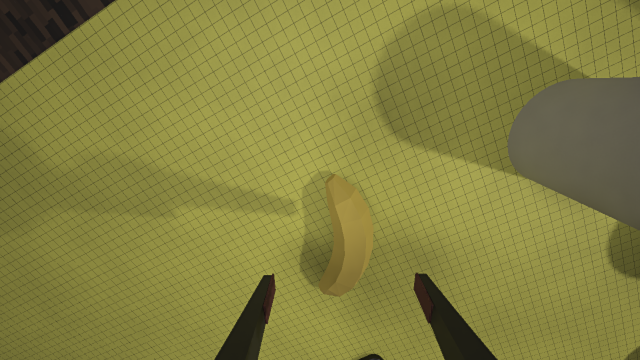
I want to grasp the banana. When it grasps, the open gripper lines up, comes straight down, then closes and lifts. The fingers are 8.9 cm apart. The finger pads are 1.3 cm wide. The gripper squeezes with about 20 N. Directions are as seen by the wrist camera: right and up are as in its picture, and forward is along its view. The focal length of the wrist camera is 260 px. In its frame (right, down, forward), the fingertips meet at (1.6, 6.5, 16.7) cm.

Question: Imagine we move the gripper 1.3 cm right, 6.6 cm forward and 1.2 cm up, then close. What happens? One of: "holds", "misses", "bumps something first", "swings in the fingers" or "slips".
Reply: holds
